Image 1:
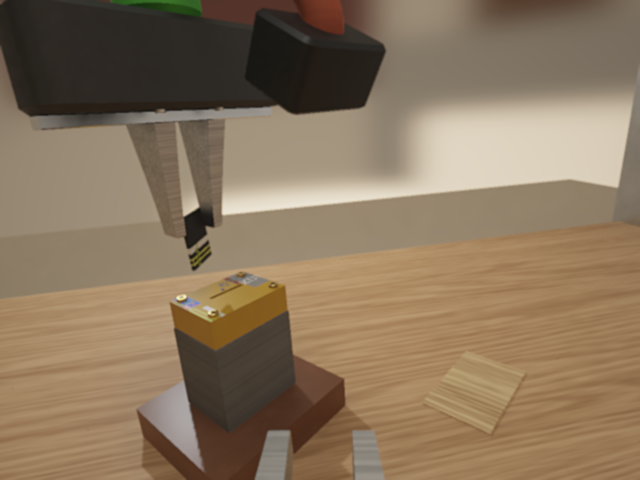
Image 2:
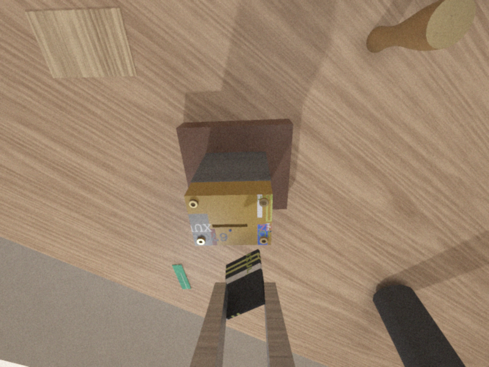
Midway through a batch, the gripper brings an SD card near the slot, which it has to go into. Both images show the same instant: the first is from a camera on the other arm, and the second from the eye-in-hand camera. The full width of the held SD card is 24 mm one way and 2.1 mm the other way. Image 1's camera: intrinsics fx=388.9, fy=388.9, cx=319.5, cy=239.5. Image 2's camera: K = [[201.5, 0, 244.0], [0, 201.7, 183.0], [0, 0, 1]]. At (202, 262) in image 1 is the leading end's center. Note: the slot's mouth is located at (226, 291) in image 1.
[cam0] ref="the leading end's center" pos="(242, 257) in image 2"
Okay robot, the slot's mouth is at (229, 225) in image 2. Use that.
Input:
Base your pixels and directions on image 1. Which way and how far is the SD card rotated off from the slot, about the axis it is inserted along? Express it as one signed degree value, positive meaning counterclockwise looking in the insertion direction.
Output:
+32°
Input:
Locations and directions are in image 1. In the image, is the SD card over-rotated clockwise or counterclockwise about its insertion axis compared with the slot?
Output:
counterclockwise
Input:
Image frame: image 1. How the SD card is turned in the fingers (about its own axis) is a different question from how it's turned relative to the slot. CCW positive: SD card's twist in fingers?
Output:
+32°
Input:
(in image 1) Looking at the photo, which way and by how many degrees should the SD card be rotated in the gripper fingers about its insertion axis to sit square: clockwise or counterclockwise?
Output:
clockwise, 32°
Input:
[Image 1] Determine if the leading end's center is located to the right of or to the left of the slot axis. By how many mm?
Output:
11.7 mm left
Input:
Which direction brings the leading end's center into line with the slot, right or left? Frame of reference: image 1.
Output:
Right
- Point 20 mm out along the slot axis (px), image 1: (222, 261)
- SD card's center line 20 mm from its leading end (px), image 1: (195, 231)
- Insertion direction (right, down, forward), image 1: [0.06, 0.95, 0.31]
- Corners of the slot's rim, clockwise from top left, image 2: (211, 224), (247, 223), (247, 227), (212, 227)
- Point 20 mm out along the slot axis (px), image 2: (226, 247)
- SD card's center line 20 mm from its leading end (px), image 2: (243, 288)
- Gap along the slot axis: 21.4 mm
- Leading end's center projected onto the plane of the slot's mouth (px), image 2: (243, 233)
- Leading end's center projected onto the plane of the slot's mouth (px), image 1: (207, 293)
